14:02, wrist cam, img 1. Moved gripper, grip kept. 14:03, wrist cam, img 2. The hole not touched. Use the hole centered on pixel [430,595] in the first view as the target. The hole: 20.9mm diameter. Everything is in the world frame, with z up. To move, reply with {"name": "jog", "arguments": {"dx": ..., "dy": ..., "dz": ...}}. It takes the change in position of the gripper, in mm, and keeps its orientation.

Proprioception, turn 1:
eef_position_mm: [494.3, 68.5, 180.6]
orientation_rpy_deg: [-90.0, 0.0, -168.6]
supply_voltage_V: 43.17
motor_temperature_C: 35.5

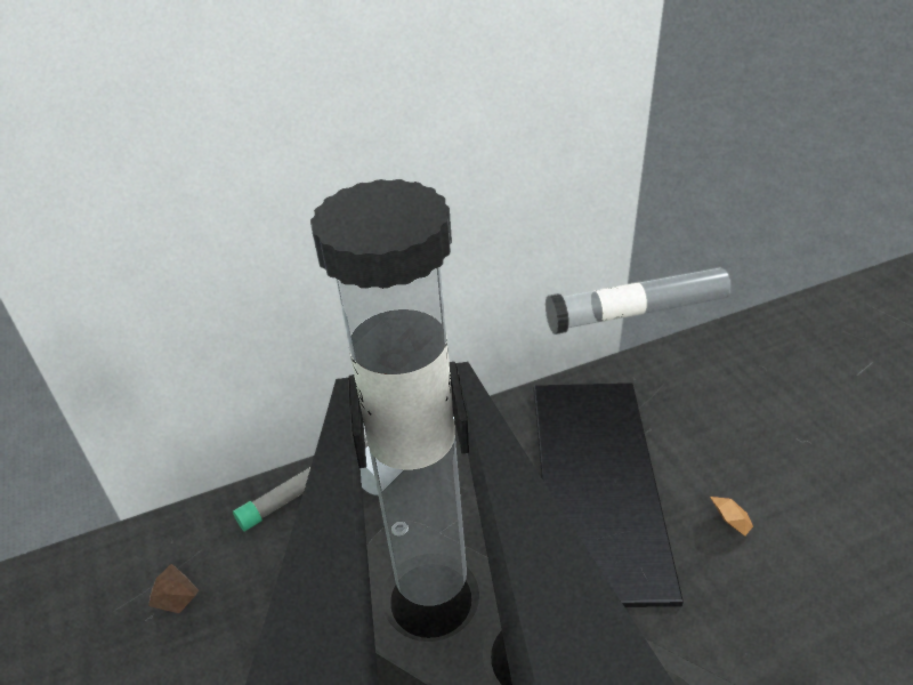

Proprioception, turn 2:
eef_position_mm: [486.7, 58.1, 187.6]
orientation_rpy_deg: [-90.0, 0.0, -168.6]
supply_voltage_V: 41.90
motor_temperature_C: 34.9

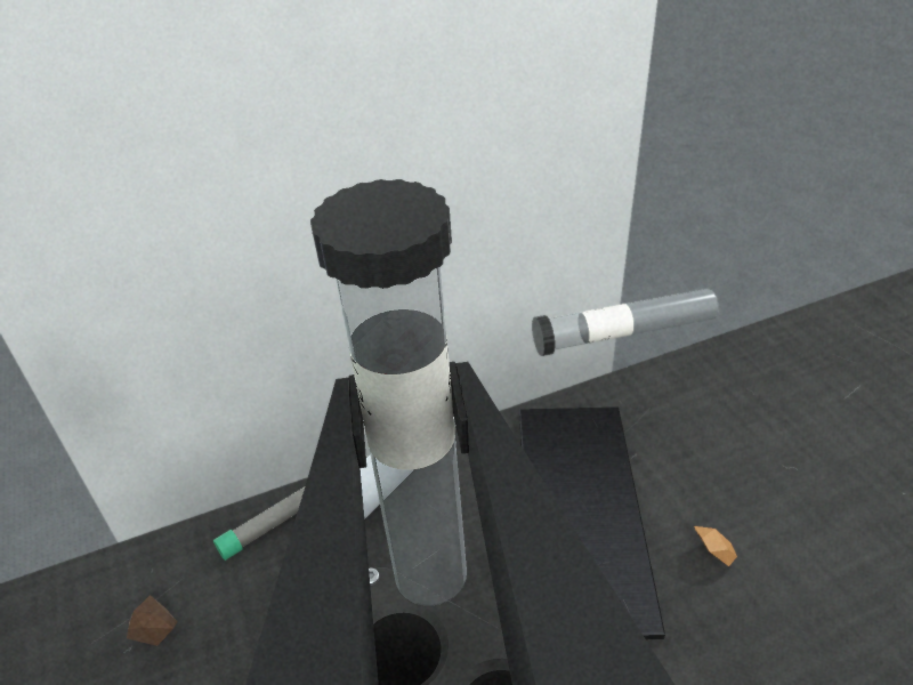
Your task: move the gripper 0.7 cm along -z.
{"name": "jog", "arguments": {"dx": 0.0, "dy": 0.0, "dz": -7.0}}

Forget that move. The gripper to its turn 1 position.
{"name": "jog", "arguments": {"dx": 7.6, "dy": 10.4, "dz": -7.0}}

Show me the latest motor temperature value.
34.9 C
